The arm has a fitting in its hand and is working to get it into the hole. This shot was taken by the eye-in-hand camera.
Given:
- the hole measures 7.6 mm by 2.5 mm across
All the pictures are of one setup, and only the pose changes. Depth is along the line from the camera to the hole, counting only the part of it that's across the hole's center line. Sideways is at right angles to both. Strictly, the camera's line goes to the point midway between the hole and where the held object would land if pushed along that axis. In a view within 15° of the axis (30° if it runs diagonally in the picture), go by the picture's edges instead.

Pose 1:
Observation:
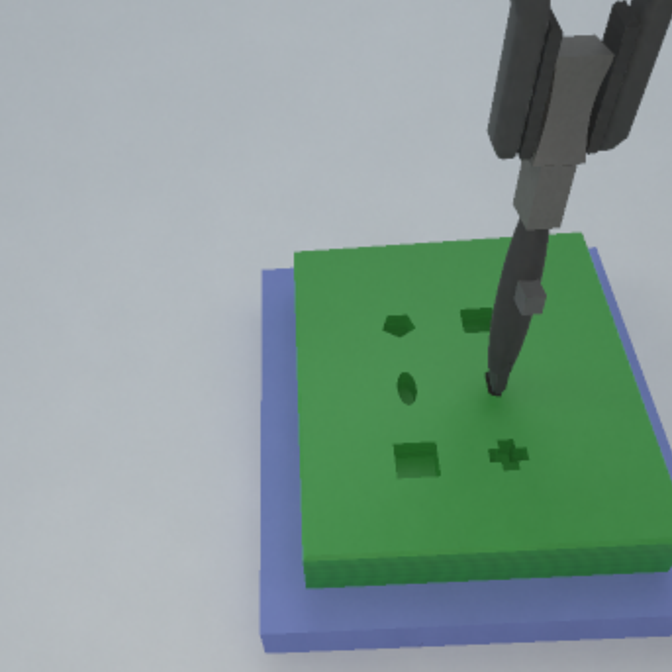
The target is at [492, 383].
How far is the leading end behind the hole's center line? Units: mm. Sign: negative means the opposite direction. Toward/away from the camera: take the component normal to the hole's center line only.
-1.4
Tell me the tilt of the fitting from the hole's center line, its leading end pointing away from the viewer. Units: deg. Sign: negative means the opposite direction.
-9
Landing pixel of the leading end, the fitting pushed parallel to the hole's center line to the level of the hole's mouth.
[494, 388]

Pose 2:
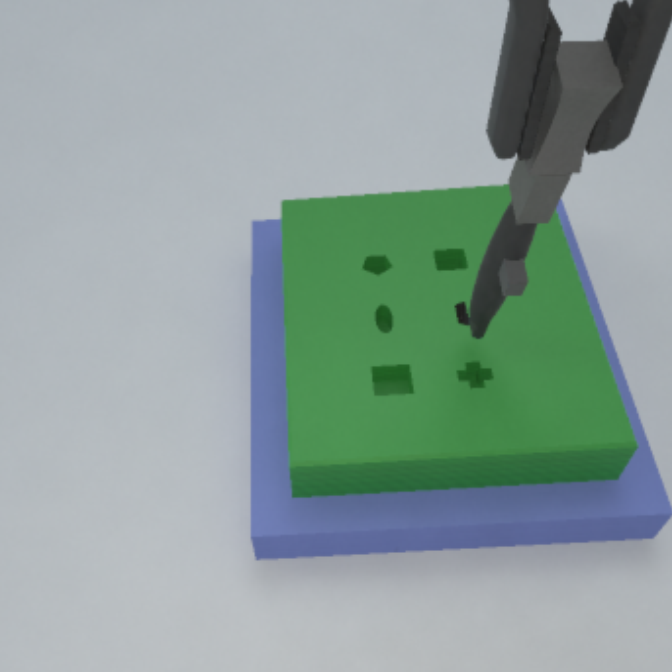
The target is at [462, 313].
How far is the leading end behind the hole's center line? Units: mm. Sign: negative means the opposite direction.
-7.7
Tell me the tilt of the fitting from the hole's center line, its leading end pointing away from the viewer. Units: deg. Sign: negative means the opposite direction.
+9
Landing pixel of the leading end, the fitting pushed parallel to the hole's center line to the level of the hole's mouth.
[471, 340]

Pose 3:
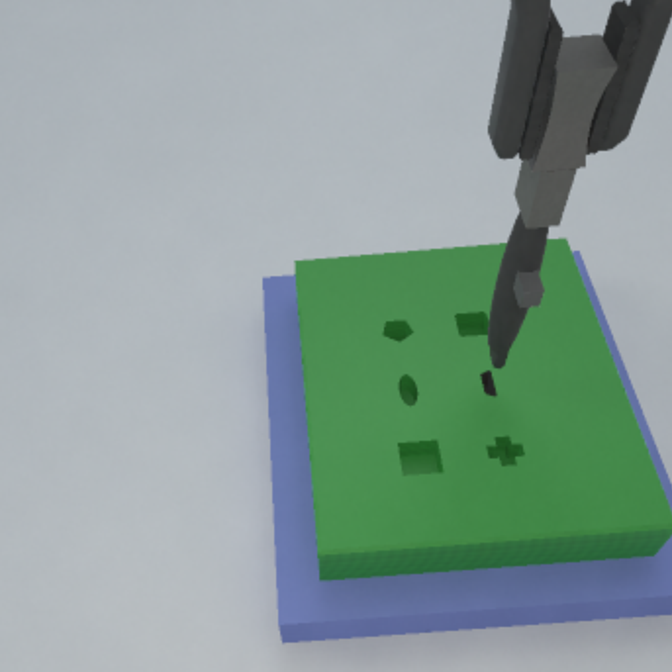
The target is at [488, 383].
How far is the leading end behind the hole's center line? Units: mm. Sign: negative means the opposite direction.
0.0
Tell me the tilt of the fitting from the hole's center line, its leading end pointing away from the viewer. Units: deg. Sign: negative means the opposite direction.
0
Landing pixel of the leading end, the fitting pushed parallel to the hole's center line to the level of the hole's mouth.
[488, 383]

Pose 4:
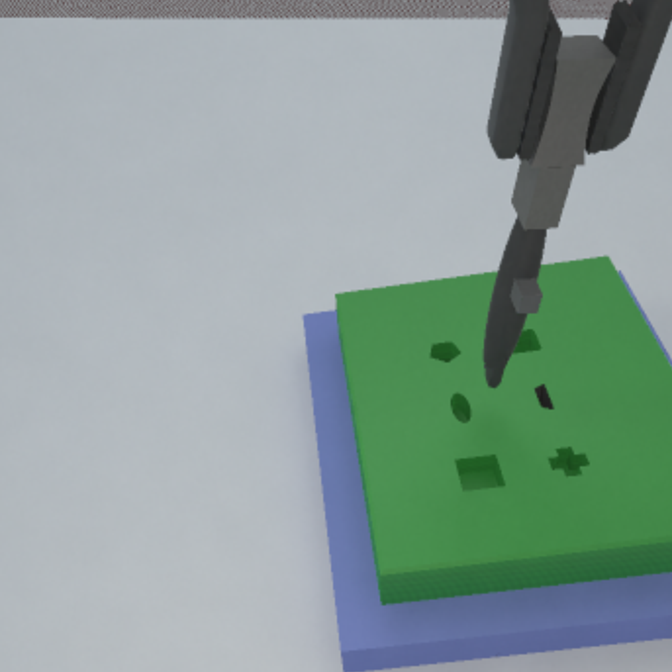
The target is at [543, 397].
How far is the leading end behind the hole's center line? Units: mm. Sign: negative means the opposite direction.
-4.8
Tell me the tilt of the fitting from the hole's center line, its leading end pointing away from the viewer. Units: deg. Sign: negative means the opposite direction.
-4
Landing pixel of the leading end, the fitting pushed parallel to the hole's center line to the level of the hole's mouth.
[485, 405]

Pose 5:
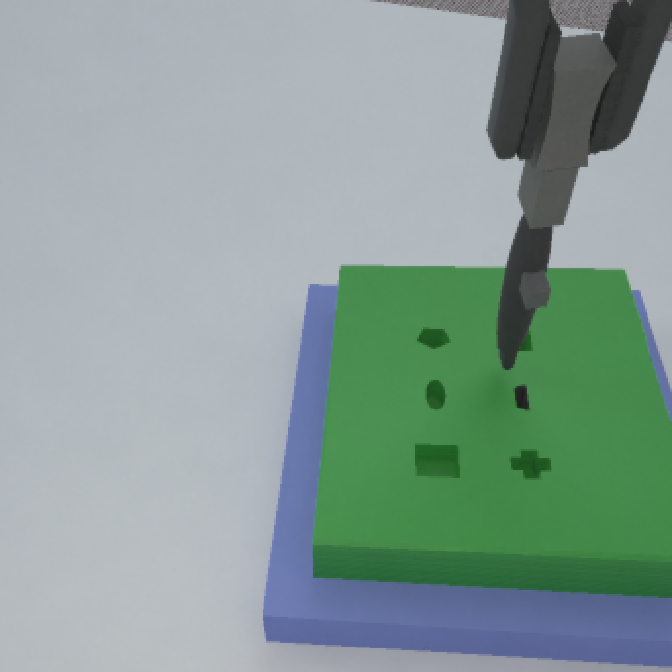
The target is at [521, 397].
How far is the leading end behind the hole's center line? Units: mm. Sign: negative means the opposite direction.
+6.1
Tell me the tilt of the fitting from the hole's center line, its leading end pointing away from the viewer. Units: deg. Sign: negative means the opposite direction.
+6
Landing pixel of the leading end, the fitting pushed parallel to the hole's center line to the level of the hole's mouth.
[501, 372]

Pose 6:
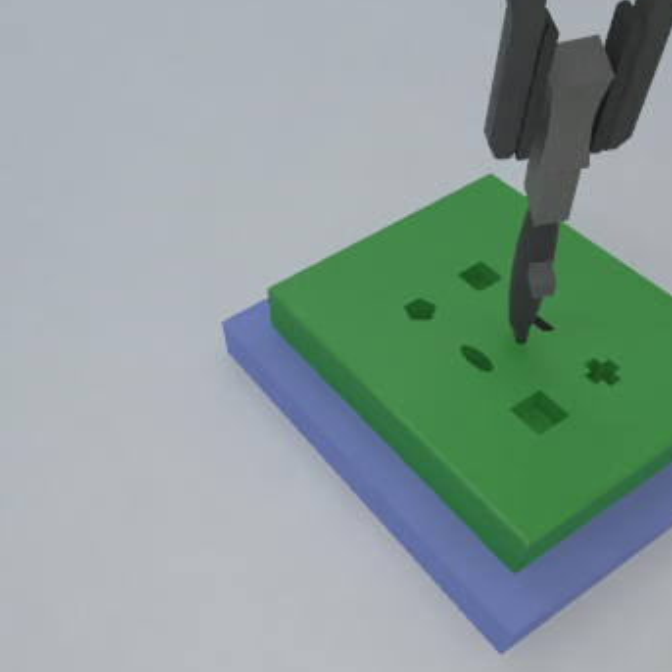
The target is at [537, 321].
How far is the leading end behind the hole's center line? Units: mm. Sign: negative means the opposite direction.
-5.9
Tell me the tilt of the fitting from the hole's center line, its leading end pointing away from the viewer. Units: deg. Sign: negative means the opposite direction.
+10
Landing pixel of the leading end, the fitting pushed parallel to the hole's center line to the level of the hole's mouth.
[516, 337]

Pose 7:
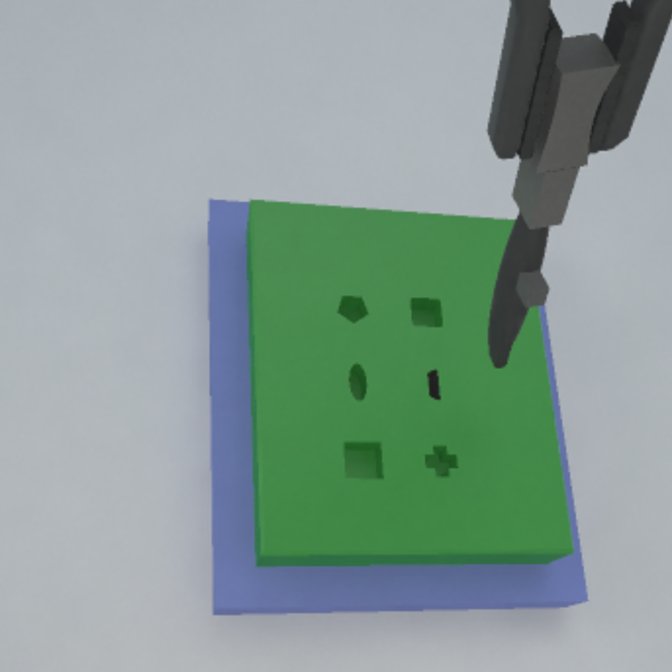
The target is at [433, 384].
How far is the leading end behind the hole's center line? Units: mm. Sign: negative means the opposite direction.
+5.6
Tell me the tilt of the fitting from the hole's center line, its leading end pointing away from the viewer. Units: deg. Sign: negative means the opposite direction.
-5
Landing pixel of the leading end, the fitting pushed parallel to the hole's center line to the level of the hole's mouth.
[471, 387]

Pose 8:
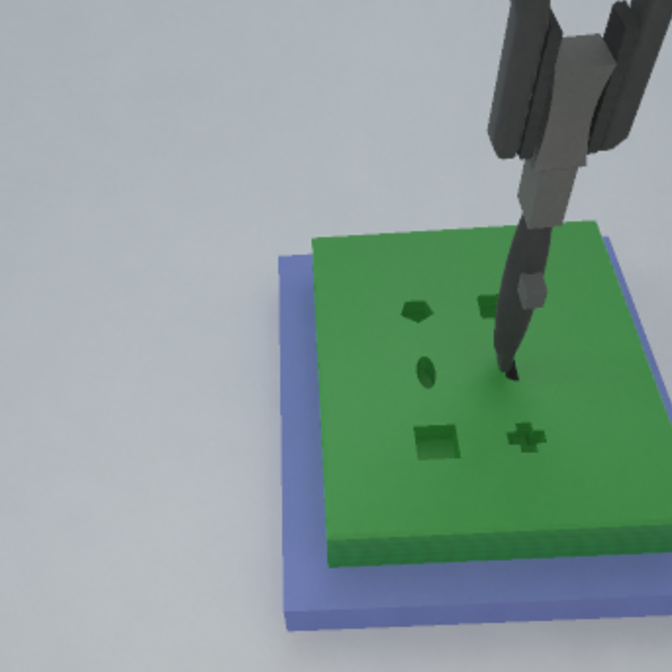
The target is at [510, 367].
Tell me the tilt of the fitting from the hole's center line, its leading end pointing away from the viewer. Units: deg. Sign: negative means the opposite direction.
-1
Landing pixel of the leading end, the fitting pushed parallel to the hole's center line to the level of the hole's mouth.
[500, 367]
